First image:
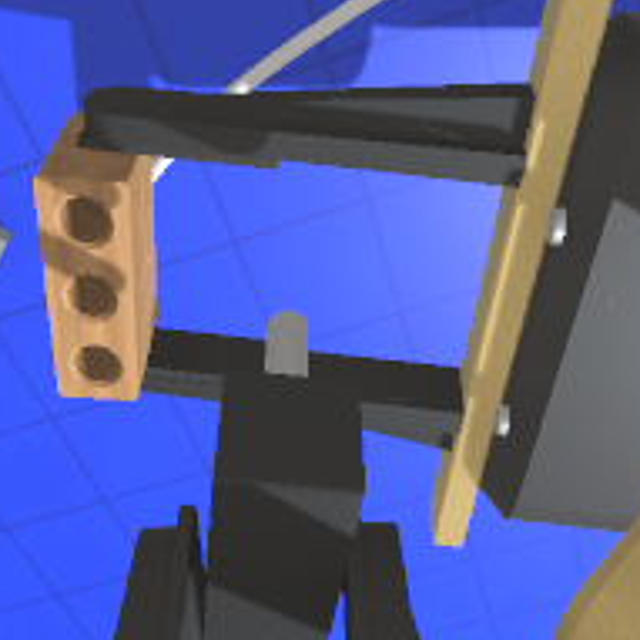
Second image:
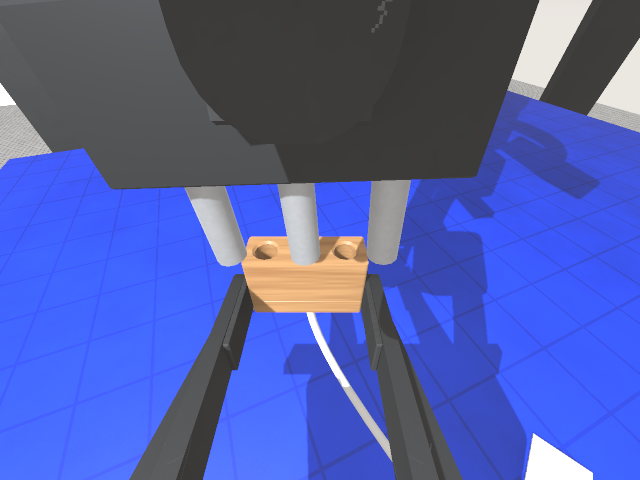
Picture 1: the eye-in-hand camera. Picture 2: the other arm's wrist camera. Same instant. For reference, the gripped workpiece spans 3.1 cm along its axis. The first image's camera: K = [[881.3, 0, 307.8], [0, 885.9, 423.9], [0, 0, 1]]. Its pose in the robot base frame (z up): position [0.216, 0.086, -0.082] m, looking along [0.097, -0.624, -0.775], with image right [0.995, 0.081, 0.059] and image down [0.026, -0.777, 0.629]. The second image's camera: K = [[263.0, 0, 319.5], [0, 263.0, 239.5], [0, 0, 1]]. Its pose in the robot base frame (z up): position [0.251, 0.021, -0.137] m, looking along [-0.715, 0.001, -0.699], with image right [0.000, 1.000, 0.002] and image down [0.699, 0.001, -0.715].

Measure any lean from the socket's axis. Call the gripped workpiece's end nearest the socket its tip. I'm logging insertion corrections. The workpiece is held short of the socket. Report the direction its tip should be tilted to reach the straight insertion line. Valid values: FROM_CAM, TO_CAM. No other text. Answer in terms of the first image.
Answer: FROM_CAM
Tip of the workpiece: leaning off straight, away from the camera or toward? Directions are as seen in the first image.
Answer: Toward
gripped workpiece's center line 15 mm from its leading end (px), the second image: [293, 167]
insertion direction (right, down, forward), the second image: [0.00, 0.75, 0.66]
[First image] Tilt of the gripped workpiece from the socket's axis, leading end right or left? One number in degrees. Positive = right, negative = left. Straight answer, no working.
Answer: 0
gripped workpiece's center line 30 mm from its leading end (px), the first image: [268, 607]
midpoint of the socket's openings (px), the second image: [305, 249]
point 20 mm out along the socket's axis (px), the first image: [60, 379]
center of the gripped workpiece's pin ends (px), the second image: [305, 254]
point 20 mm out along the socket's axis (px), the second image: [302, 192]
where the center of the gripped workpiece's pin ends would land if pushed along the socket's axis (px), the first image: [281, 299]
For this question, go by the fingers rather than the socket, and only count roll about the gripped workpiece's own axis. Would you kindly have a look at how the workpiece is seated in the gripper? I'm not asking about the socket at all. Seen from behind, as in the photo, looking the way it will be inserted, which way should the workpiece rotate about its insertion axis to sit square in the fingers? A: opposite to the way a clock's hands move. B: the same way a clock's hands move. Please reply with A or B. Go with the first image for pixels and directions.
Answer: A
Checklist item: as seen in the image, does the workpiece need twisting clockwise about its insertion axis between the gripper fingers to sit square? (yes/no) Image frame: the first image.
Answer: No
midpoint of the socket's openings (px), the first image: [90, 298]
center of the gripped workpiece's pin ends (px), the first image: [277, 405]
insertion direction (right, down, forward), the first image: [-0.01, -0.63, 0.78]
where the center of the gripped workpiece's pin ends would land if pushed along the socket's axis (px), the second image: [309, 335]
